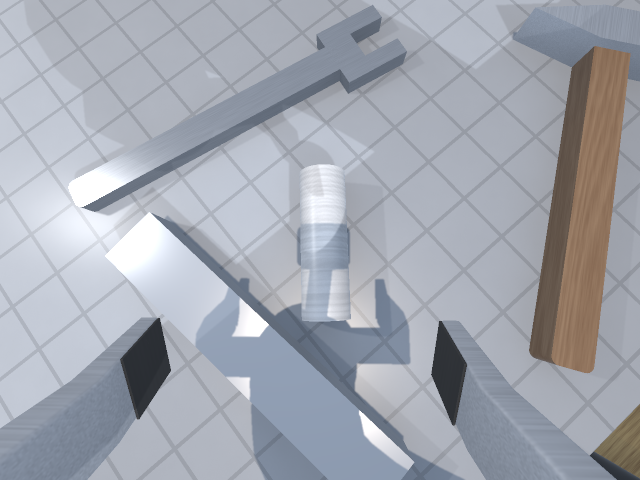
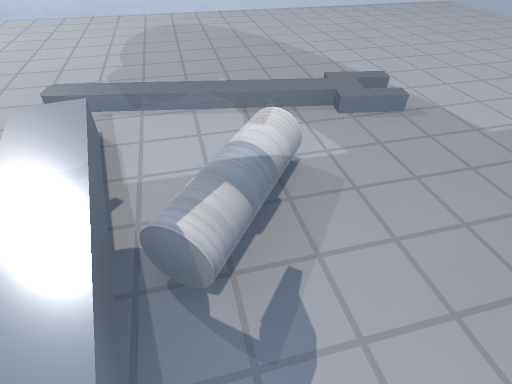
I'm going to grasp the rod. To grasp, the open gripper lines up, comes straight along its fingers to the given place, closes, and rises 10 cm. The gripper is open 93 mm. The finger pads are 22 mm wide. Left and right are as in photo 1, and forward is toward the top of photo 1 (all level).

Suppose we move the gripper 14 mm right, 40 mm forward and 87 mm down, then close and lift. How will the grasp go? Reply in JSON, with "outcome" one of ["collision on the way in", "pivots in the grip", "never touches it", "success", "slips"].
{"outcome": "never touches it"}

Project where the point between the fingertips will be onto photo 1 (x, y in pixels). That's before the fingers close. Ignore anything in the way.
[333, 260]

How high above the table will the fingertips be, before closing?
44 mm
